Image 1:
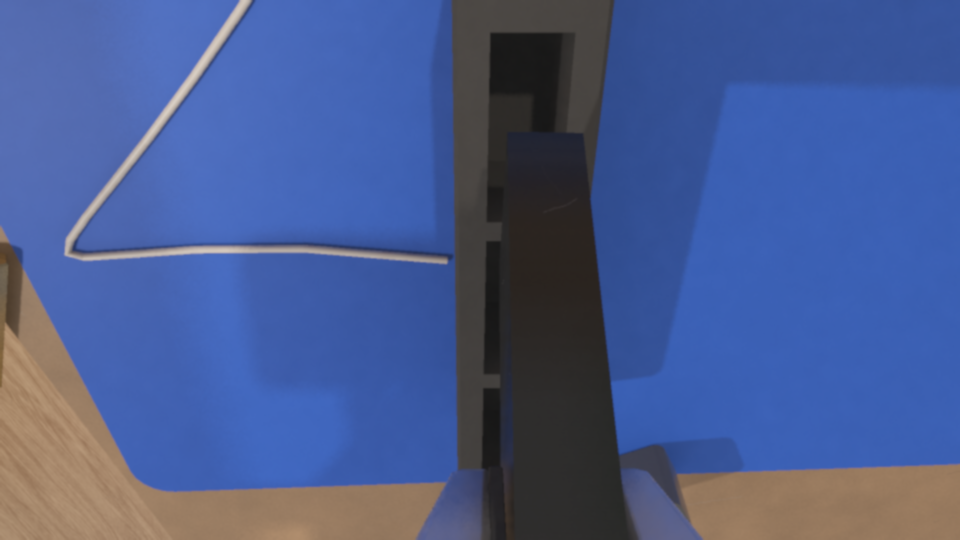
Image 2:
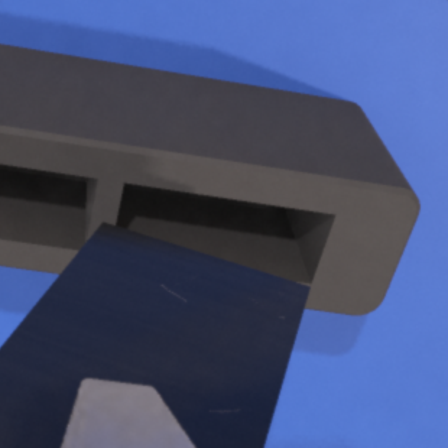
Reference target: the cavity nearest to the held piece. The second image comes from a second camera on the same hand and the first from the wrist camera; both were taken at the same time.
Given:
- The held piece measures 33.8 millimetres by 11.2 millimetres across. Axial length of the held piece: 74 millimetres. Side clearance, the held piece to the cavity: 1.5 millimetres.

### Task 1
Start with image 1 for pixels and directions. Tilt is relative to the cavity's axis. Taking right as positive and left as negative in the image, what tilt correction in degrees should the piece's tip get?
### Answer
-5°

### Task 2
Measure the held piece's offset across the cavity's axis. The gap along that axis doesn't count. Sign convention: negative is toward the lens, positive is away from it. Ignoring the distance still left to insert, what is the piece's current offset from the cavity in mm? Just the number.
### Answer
5.5

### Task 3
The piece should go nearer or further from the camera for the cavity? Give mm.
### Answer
Nearer, 5.5 mm.

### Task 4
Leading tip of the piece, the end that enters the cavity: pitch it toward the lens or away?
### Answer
Away

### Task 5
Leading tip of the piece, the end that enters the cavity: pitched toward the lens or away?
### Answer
Toward the lens
